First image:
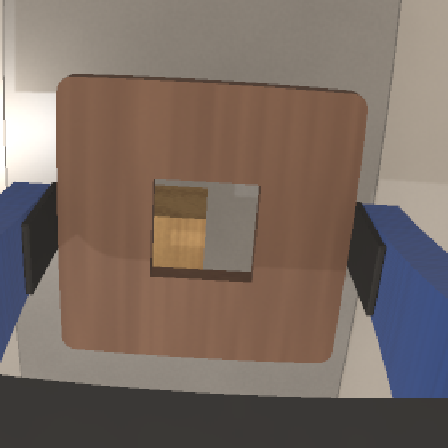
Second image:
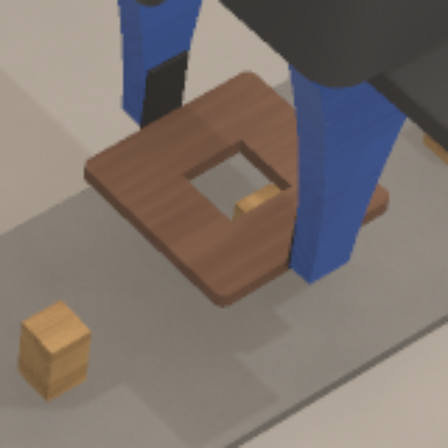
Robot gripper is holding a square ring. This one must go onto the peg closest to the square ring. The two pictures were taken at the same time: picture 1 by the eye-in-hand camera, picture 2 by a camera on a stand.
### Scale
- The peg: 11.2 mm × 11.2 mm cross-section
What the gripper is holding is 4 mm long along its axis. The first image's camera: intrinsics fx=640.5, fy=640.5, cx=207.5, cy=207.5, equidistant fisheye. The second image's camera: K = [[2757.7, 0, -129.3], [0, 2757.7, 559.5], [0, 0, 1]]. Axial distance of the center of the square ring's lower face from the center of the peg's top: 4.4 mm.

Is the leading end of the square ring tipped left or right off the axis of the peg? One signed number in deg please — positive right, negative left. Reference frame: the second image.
1
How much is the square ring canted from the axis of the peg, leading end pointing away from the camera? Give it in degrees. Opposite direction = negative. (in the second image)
1
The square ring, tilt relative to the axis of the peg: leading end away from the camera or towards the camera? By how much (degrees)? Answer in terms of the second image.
Away, 1°
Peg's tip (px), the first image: (174, 245)
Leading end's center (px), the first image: (204, 223)
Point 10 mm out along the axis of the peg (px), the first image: (170, 269)
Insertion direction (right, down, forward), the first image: [0.02, -0.36, 0.93]
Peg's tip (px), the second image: (269, 207)
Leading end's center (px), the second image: (234, 192)
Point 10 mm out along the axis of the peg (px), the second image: (274, 177)
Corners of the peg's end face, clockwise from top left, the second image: (235, 203), (271, 182), (303, 211), (266, 232)
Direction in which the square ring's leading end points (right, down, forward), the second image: [0.02, 0.57, 0.82]
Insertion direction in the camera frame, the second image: [-0.01, 0.58, 0.82]
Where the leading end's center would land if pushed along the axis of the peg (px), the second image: (232, 205)
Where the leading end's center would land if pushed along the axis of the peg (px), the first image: (205, 214)
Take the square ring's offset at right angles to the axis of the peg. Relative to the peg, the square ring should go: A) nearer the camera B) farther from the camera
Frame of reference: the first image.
B
